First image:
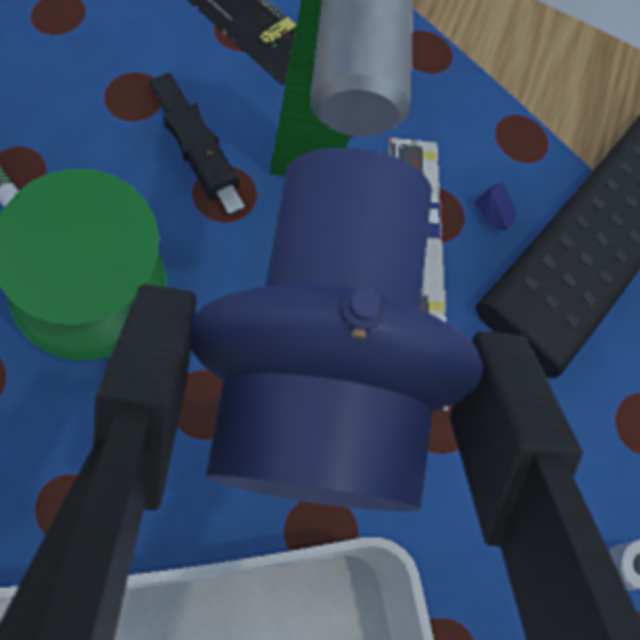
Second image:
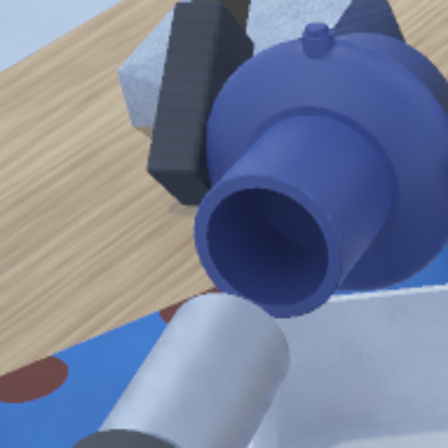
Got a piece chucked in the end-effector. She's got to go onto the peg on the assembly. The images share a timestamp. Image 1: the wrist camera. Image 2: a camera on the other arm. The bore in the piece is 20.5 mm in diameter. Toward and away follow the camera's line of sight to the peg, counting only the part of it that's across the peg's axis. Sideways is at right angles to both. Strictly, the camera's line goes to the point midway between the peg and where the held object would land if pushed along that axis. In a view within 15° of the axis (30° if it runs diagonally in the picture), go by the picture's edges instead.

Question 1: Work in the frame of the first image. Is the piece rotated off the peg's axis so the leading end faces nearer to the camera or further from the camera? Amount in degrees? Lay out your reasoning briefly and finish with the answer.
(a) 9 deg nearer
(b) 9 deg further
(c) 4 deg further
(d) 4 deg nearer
Leading end at [358, 183]
50 mm back along its center line: [315, 478]
If it were straight, that would be at [333, 477]
The difference has a component of 4.3 px further from the camera
At about 1.14 px/mm, that's 4.3 / 1.14 = 3.8 mm
Its back end leans asin(3.8 / 50) = 4° that way, so its leading end points nearer to the camera
Answer: d
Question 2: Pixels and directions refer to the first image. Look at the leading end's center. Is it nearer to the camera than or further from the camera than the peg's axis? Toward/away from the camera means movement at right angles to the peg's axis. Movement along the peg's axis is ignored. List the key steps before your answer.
The first image: leading end at [358, 183], peg at [359, 114]
The second image: leading end at [267, 247], peg at [234, 339]
Let g be the gap along the axis, d the offset away from the first image's camera, and s the offset to the right in the first image
s ≈ 0.9 mm
In the first image it looks 11.8 mm out along the axis: 0.81 g + 0.58 d = 11.8
In the second image it looks 14.9 mm out along the axis: 0.64 g - 0.69 d - 0.33 s = 14.9
Solving: g = 18.2 mm, d = -5.1 mm
Answer: nearer
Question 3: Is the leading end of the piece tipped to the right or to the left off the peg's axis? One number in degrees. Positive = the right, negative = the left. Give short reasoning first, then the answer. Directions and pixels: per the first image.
Leading end at [358, 183]
50 mm back along its center line: [315, 478]
If it were straight, that would be at [333, 477]
The difference has a component of 18.5 px to the left
At about 6.74 px/mm, that's 18.5 / 6.74 = 2.7 mm
Its back end leans asin(2.7 / 50) = 3° that way, so its leading end points to the right
Answer: 3
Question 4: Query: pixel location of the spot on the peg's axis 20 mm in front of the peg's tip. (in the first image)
[352, 206]
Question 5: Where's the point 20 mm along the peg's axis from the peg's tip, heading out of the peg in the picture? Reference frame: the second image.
[275, 269]
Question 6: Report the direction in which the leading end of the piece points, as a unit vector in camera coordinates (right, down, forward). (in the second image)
[-0.30, 0.46, -0.84]
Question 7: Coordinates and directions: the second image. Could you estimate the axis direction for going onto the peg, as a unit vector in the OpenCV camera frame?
[-0.25, 0.53, -0.81]
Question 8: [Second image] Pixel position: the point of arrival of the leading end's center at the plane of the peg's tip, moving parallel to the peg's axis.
[228, 310]
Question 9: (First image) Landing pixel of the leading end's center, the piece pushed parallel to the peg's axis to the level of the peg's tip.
[365, 98]
